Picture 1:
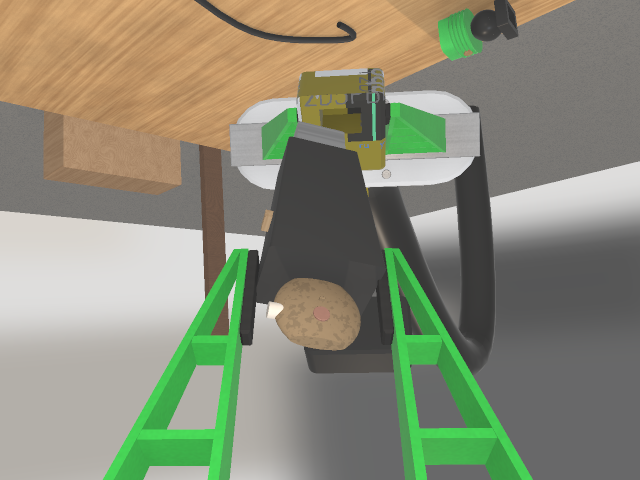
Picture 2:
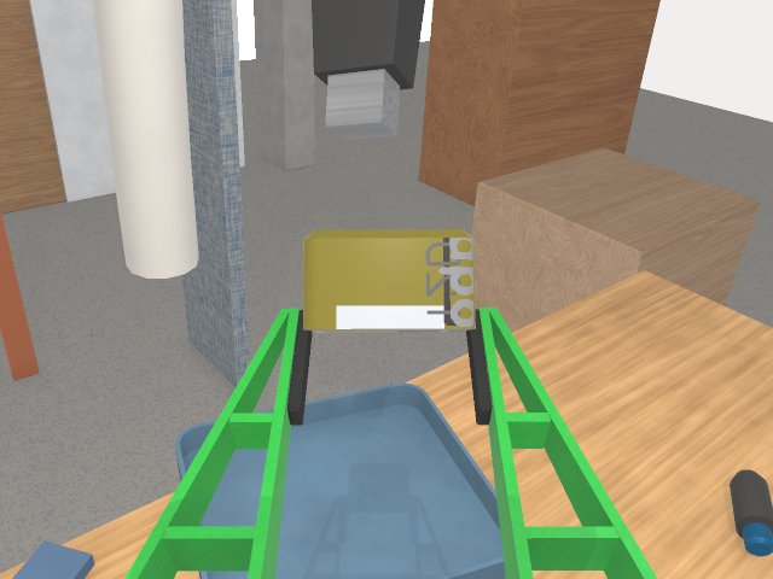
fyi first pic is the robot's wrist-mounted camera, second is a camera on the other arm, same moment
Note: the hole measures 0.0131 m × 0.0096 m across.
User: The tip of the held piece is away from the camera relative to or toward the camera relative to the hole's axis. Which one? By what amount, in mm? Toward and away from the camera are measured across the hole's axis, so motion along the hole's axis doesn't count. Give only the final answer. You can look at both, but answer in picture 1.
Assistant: 12 mm toward
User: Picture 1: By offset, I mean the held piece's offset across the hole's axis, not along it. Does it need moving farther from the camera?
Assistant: Yes.
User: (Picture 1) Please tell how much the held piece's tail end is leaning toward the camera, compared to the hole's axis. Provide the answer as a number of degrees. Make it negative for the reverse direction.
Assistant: 2
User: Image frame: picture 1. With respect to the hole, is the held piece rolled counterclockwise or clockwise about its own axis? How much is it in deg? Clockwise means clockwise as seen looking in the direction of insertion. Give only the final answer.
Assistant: 21° clockwise
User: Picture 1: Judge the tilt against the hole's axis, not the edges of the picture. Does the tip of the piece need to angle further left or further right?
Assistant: Further right
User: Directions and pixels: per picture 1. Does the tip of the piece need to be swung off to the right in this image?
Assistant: Yes.
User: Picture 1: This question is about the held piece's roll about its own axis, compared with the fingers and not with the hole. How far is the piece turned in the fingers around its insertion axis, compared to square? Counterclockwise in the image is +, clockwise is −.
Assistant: -16°
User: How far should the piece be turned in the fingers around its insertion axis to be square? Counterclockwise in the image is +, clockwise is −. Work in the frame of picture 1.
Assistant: 16°
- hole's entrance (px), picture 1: (340, 121)
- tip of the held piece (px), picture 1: (316, 139)
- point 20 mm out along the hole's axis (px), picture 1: (339, 160)
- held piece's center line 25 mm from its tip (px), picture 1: (317, 200)
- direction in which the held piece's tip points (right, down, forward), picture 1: [0.00, -0.70, 0.71]
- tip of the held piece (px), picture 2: (361, 131)
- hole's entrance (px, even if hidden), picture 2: (387, 247)
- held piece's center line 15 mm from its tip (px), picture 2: (365, 63)
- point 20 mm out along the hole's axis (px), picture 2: (387, 143)
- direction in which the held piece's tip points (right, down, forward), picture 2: [-0.05, 0.99, -0.10]
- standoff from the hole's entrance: 27 mm
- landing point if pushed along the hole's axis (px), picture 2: (361, 255)
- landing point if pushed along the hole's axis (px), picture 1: (320, 86)
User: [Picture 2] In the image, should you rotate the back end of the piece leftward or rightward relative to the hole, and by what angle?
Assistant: Leftward, 3°
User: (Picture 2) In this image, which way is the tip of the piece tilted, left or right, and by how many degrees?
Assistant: Left, 3 degrees
